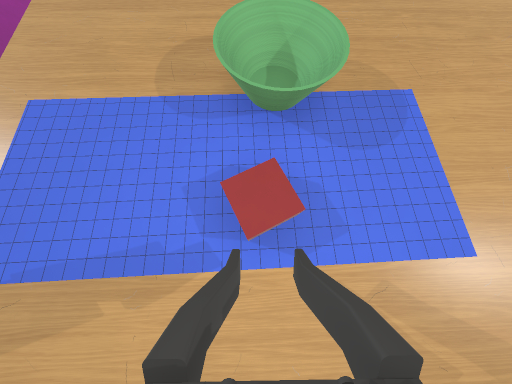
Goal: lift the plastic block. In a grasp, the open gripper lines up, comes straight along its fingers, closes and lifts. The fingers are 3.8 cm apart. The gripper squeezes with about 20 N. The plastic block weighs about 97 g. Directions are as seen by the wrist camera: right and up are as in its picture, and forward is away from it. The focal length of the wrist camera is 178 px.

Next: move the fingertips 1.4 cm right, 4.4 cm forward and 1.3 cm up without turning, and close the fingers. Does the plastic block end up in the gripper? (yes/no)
no

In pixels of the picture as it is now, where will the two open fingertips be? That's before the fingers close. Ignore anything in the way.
[259, 231] and [298, 231]

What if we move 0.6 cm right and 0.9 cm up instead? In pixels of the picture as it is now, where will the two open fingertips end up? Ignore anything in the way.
[248, 251] and [302, 251]

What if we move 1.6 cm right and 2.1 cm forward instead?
[261, 253] and [307, 253]
